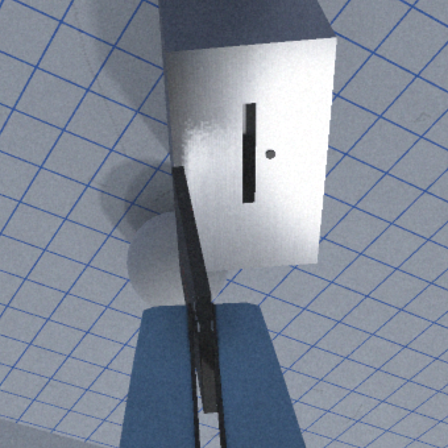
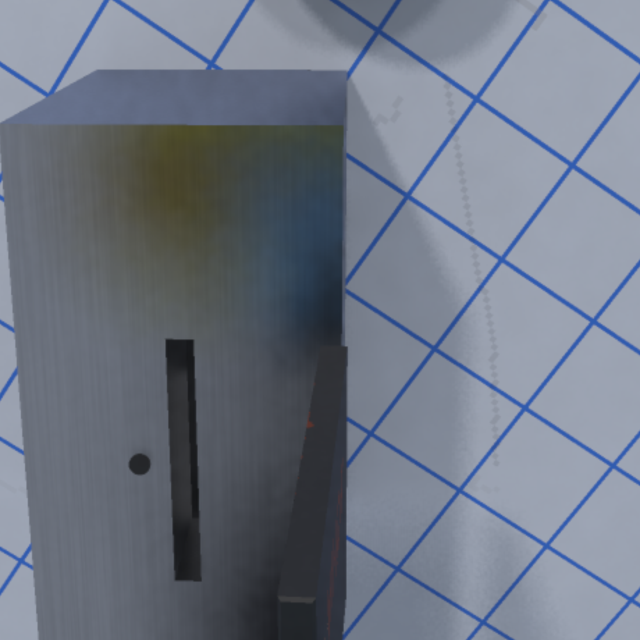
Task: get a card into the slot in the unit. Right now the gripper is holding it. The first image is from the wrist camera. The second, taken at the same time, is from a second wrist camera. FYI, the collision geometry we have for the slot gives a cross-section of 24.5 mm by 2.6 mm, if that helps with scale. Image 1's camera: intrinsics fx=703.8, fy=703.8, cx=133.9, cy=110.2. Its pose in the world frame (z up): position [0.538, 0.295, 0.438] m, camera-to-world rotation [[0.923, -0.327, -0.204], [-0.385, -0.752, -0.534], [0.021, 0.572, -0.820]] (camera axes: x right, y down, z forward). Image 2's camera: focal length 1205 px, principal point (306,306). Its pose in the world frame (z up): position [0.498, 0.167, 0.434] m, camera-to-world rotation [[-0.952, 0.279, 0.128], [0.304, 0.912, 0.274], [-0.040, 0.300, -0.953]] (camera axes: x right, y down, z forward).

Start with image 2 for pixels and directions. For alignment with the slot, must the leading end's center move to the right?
No
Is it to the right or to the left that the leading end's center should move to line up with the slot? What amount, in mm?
Left, 13.0 mm
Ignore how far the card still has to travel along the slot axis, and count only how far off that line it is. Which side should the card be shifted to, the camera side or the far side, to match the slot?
The far side, 7.0 mm.
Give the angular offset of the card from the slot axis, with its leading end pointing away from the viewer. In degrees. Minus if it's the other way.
-6
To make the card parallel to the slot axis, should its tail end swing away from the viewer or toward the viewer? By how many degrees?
Toward, 6 degrees
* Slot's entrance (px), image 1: (249,155)
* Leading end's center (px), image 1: (181,220)
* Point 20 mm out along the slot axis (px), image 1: (267,229)
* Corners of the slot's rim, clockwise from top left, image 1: (242,103), (256,102), (255,202), (242,203)
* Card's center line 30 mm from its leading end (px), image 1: (205,347)
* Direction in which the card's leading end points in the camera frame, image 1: [-0.06, -0.48, 0.88]
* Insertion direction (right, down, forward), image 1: [-0.02, -0.57, 0.82]
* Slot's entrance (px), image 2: (183,464)
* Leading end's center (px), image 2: (334,477)
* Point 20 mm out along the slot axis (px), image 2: (148,574)
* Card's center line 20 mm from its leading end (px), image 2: (315,635)
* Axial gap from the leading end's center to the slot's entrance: 11.6 mm
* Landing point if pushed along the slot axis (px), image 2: (336,421)
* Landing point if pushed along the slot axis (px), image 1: (177,179)
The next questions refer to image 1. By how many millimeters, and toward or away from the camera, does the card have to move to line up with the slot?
2.9 mm toward the camera.
